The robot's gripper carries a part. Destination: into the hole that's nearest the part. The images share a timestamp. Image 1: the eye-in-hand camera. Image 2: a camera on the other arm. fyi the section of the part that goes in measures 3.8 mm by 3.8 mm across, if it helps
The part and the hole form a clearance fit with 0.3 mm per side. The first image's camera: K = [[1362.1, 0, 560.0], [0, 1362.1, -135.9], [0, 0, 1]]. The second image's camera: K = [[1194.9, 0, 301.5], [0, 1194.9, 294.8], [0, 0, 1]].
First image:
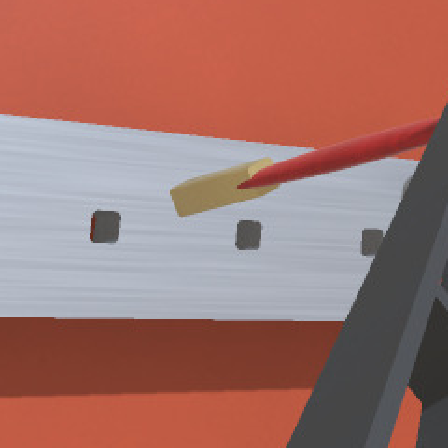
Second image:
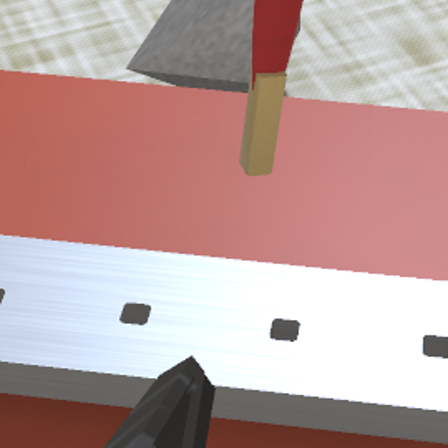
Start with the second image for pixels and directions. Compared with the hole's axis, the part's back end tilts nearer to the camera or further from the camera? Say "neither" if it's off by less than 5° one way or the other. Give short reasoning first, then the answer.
Tip at (255, 167)
20 mm back along its center line: (274, 34)
If it were straight, that would be at (254, 43)
The difference has a component of 11.1 px further from the camera
At about 4.74 px/mm, that's 11.1 / 4.74 = 2.3 mm
Its back end leans asin(2.3 / 20) = 7° that way, so its tip points nearer to the camera
Answer: Further
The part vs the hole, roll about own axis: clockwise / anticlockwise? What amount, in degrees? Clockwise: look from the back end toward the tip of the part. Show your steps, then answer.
Across its tip, its midline runs from (242, 169) to (268, 166)
Matched to the hole, that would run from (241, 165) to (269, 170)
So it's rolled about 28° anticlockwise
Answer: 28° anticlockwise
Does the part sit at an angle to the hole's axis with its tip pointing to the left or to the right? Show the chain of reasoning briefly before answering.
Tip at (255, 167)
20 mm back along its center line: (274, 34)
If it were straight, that would be at (254, 43)
The difference has a component of 20.1 px to the right
At about 8.13 px/mm, that's 20.1 / 8.13 = 2.5 mm
Its back end leans asin(2.5 / 20) = 7° that way, so its tip points to the left
Answer: Left
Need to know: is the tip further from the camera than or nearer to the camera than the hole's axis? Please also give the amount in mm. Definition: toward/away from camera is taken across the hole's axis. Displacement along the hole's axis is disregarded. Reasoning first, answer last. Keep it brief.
The second image: tip at (255, 167), hole at (284, 329)
The first image: tip at (185, 198), hole at (105, 226)
Let g be the gap along the axis, d the offset away from the second image's camera, and s the offset to the right in the second image
s ≈ -4.2 mm
In the second image it looks 21.7 mm out along the axis: 0.66 g + 0.75 d + 0.01 s = 21.7
In the first image it looks -2.9 mm across the axis (down is positive): -1.0 d - 0.05 s = -2.9
Solving: g = 29.4 mm, d = 3.1 mm
Answer: 3.1 mm further
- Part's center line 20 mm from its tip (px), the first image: (292, 169)
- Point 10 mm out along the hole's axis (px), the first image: (140, 225)
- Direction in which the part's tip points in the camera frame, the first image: [-0.77, 0.30, 0.57]
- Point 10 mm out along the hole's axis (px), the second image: (285, 284)
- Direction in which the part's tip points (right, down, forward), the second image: [-0.14, 0.76, 0.64]
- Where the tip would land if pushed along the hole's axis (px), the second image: (257, 314)
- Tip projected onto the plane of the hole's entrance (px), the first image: (76, 206)
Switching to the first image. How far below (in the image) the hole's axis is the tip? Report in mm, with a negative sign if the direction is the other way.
-3.0
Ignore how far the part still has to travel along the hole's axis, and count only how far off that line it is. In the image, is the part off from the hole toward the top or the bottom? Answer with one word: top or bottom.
top
